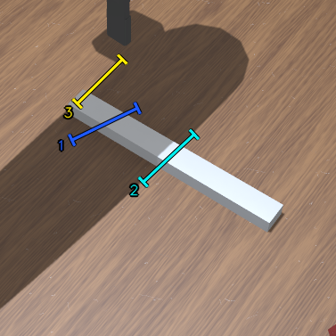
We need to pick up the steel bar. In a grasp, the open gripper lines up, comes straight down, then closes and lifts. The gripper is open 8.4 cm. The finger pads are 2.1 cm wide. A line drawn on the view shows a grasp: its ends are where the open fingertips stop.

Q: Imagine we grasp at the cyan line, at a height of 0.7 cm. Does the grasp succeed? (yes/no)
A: yes
